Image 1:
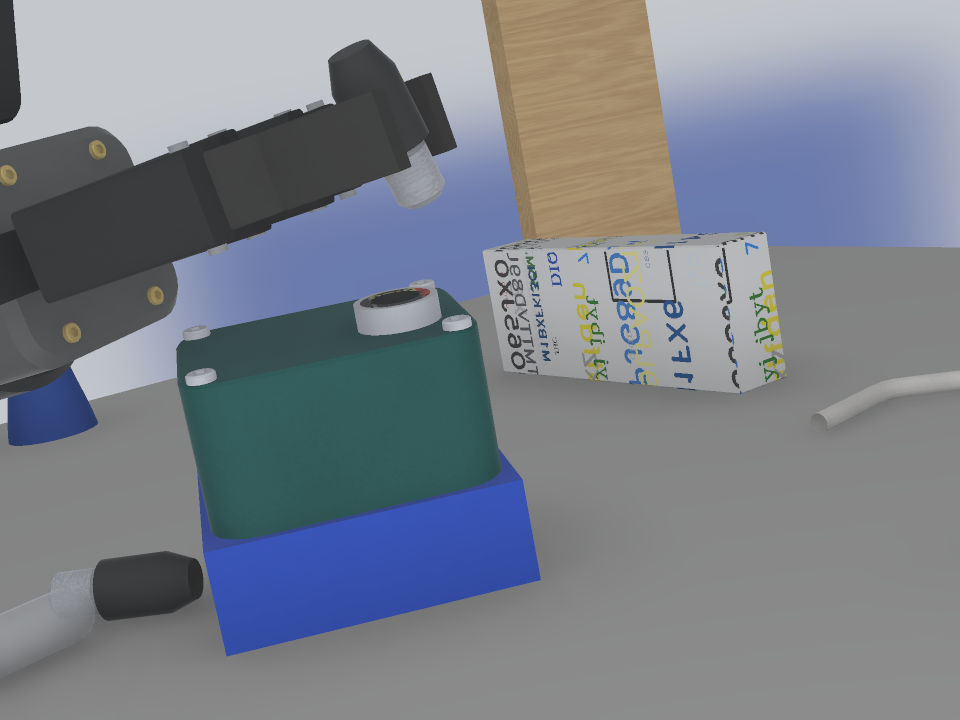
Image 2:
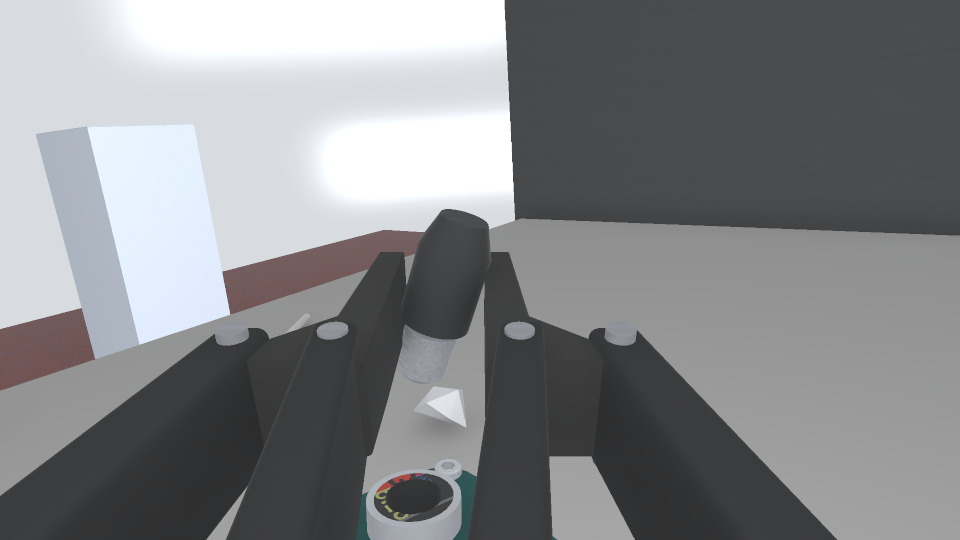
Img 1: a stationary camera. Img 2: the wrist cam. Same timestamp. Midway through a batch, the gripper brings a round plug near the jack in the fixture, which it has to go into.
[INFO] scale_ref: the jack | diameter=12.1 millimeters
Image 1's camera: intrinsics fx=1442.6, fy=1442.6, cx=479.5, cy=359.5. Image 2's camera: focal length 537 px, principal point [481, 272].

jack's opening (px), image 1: [395, 297]
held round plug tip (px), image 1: [424, 199]
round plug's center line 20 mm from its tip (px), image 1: [385, 122]
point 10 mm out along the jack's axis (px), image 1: [387, 256]
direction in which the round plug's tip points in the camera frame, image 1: [0.42, 0.80, 0.42]
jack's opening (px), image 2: [414, 495]
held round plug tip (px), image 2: [418, 373]
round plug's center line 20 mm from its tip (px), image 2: [441, 295]
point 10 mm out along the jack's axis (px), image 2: [412, 453]
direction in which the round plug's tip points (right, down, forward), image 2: [-0.29, 0.89, 0.36]
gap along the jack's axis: 22.6 mm
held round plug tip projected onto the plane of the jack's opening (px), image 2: [420, 463]
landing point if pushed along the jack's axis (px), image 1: [441, 295]
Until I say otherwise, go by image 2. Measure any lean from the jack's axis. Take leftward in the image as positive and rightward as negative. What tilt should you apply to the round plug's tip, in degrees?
-15.2°
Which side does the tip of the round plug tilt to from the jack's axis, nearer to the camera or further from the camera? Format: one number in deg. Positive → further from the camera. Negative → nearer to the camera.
12.1
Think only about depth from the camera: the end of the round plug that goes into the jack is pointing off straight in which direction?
Away from the camera
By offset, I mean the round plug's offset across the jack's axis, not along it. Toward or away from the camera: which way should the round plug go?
Toward the camera
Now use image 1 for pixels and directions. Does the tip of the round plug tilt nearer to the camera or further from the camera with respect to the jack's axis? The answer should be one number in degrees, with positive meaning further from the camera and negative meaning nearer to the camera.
10.2
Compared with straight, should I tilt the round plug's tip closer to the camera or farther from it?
Closer to the camera.
